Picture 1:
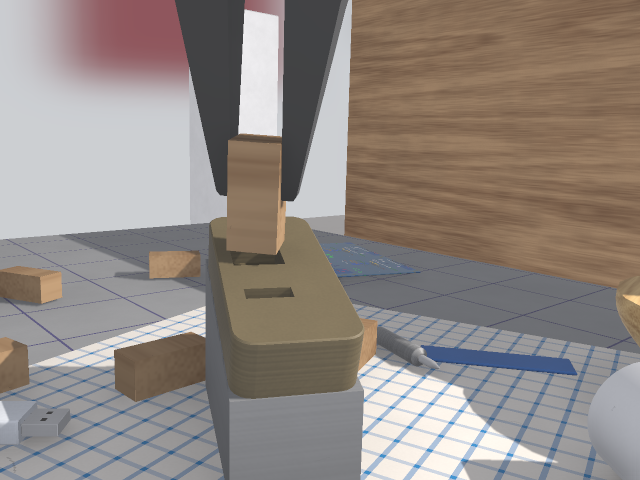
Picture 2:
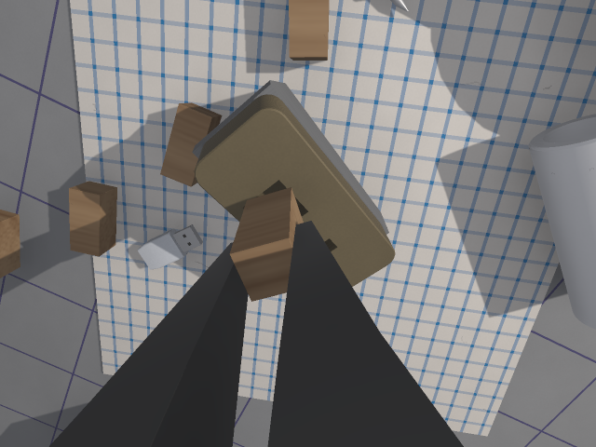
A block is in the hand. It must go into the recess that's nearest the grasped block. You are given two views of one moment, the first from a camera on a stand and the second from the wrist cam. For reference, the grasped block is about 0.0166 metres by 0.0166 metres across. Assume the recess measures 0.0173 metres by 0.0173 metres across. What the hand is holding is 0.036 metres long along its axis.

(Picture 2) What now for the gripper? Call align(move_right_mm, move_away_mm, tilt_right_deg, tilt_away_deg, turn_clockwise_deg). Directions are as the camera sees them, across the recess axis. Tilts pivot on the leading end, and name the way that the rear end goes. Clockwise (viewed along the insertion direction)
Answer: align(-0.1, 0.0, 5, 6, -21)

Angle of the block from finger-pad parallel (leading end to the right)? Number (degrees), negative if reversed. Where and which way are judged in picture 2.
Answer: 0
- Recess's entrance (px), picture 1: (255, 252)
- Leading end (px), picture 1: (256, 245)
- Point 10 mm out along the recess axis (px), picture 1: (257, 226)
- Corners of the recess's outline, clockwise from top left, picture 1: (227, 242), (276, 241), (285, 264), (233, 265)
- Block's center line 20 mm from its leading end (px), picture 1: (258, 187)
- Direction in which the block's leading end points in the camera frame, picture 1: [-0.06, 0.95, 0.31]
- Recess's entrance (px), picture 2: (275, 209)
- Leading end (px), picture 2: (276, 214)
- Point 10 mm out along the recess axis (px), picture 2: (277, 224)
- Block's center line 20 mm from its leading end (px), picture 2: (273, 241)
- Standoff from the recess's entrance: 2.9 mm
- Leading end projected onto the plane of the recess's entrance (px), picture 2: (276, 209)
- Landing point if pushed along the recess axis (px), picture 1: (256, 252)
